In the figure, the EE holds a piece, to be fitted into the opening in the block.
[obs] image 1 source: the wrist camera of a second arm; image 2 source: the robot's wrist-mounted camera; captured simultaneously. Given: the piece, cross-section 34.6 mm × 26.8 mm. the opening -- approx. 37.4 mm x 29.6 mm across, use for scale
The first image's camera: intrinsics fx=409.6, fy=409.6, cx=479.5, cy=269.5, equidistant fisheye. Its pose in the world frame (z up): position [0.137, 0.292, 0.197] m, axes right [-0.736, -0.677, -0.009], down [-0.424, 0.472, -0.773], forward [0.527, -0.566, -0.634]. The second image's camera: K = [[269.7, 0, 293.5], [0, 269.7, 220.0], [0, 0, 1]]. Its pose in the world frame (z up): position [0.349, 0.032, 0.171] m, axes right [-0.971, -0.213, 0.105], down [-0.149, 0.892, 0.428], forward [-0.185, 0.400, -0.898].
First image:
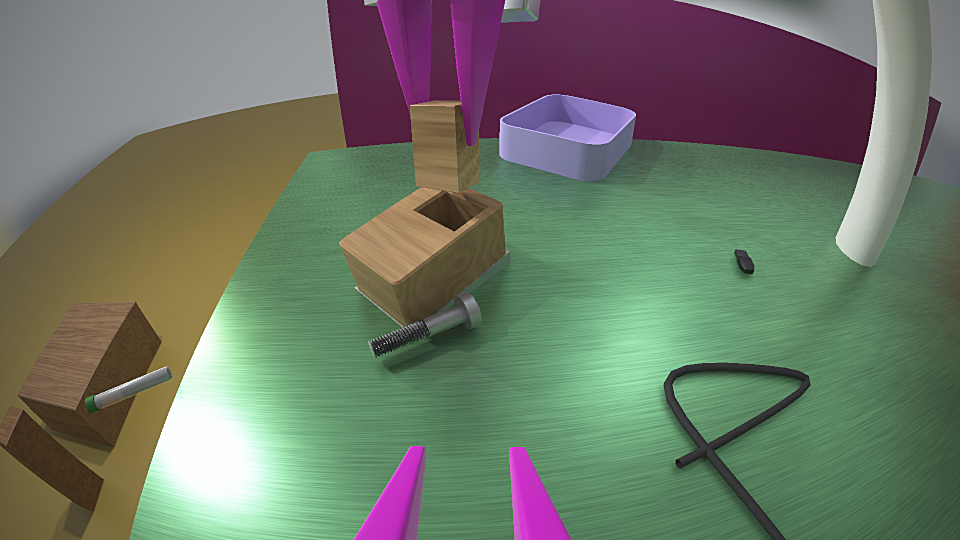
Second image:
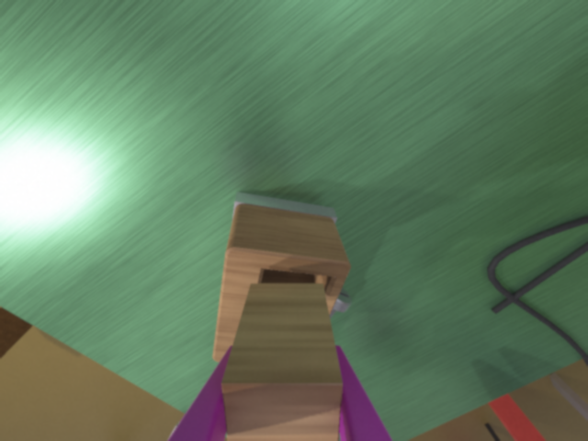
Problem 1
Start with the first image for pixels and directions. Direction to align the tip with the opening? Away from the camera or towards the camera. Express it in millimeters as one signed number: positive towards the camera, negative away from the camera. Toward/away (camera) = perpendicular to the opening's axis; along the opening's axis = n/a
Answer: 8.3

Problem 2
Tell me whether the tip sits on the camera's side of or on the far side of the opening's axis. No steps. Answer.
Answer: far side

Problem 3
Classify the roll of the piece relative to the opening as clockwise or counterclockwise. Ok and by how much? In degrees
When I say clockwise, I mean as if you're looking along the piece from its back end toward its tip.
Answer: counterclockwise, 12°

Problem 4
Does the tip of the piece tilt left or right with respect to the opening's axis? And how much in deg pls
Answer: left, 6°

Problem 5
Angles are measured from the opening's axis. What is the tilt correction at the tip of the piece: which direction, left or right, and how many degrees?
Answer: Right, 6°

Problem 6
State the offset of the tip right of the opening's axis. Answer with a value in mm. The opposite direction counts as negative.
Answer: 1.5

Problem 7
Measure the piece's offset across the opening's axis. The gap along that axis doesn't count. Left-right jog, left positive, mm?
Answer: 1.5 mm

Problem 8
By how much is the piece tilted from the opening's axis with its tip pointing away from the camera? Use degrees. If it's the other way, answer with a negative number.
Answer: -15

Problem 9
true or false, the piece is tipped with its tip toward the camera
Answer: true
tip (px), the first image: [448, 184]
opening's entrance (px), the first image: [450, 208]
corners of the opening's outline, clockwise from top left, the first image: [416, 209], [446, 189], [484, 206], [454, 229]
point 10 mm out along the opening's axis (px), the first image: [448, 196]
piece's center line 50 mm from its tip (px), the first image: [444, 111]
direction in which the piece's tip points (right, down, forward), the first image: [0.03, 0.87, 0.49]
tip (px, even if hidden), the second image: [287, 306]
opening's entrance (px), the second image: [292, 294]
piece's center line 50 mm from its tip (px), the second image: [283, 401]
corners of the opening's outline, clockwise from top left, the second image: [264, 271], [332, 279], [317, 315], [255, 309]
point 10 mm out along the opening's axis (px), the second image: [294, 309]
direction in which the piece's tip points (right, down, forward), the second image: [0.00, -0.30, 0.95]
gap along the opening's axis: 14.2 mm
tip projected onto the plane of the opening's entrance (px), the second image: [285, 285]
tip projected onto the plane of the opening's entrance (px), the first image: [451, 201]
